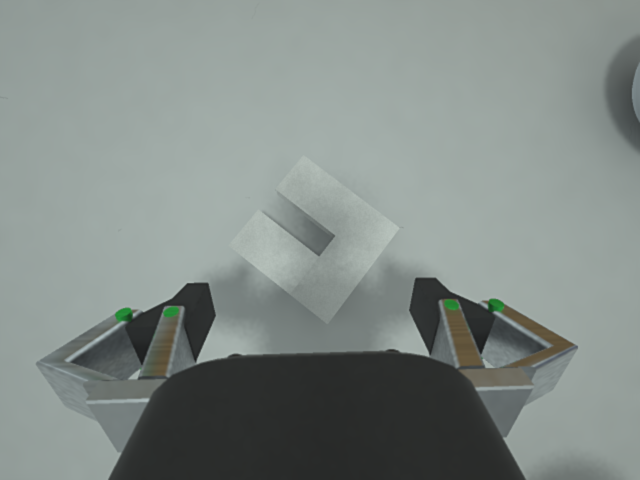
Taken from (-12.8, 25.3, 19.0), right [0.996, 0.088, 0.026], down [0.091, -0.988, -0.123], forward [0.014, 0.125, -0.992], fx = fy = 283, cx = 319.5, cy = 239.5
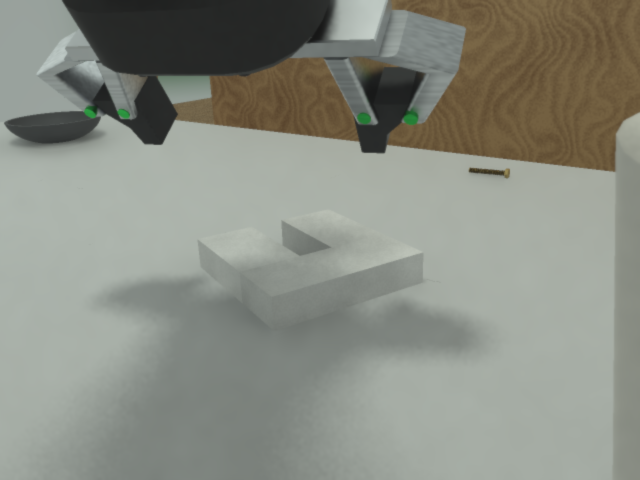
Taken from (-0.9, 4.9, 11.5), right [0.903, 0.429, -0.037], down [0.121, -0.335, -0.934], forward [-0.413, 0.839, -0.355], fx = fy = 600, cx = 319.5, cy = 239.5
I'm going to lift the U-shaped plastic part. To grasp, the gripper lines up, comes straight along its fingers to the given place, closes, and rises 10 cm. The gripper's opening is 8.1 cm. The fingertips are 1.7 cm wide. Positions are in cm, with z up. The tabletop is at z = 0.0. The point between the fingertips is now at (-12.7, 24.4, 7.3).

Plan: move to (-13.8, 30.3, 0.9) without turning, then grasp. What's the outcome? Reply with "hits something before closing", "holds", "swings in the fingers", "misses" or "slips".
hits something before closing

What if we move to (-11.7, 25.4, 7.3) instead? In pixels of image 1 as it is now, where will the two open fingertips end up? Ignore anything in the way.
(240, 277) and (436, 273)
